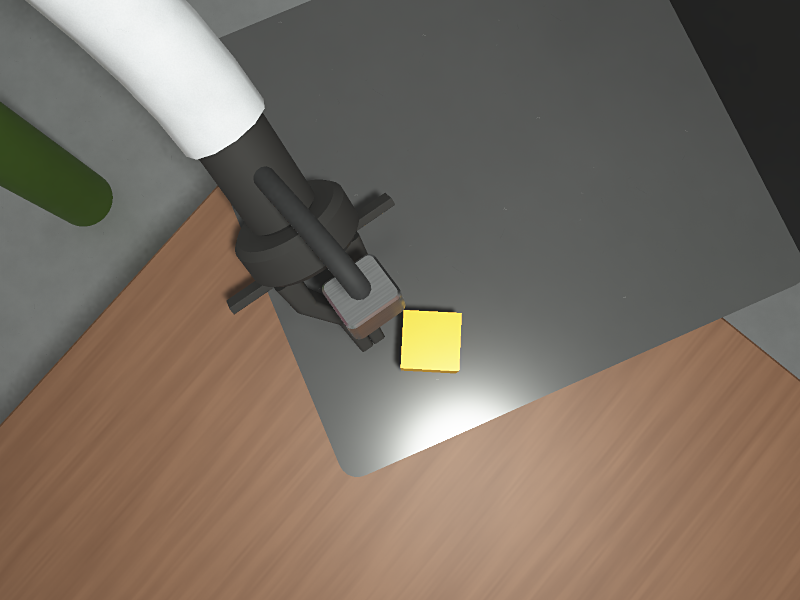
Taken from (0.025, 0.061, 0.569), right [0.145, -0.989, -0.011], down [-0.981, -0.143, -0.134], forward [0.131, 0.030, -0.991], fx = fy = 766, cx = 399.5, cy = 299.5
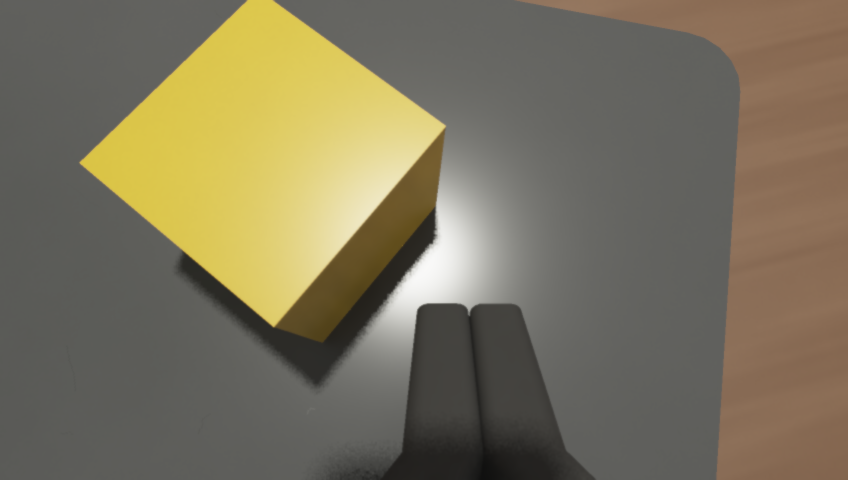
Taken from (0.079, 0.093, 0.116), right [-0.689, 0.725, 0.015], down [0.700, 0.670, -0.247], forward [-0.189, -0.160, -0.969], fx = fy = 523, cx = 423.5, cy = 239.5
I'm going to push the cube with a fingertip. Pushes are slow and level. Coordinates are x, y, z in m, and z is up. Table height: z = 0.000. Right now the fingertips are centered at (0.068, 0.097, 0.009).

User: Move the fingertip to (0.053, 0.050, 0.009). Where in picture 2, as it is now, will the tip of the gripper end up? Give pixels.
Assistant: (355, 149)

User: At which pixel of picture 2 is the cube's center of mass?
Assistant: (294, 188)

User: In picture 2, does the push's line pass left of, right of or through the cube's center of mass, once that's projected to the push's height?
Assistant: Right of it

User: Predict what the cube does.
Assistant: It slides, and turns counterclockwise by about 25° (seen from above).

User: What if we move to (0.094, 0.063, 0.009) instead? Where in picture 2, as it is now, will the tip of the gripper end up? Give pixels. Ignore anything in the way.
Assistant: (256, 325)
